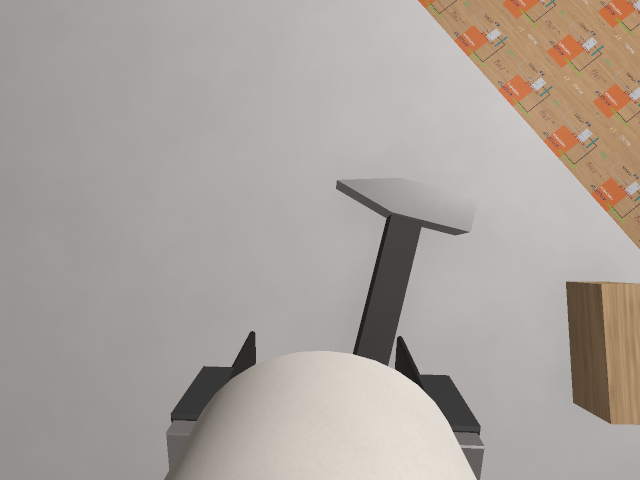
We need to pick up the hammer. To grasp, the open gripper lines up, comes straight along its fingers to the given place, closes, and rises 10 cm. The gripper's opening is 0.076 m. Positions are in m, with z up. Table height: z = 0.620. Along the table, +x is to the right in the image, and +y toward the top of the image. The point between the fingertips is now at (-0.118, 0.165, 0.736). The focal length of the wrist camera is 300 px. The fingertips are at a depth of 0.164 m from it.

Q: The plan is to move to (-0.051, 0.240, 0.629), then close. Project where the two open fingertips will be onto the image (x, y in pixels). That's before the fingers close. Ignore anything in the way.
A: (357, 231) and (441, 233)

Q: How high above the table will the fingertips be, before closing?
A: 0.009 m

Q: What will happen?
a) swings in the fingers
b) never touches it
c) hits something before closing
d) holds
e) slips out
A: c

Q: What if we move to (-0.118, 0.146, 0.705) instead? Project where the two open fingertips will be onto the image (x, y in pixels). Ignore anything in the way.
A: (266, 365) and (385, 369)

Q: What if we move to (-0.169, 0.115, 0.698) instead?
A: (191, 408) and (305, 412)

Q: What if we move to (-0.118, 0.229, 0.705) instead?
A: (268, 236) and (383, 239)

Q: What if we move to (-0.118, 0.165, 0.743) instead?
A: (252, 351) and (398, 356)

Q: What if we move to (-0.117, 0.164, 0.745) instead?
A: (252, 354) and (400, 360)

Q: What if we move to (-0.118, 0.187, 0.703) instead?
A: (268, 299) and (383, 302)

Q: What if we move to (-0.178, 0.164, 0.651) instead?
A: (208, 320) and (299, 323)
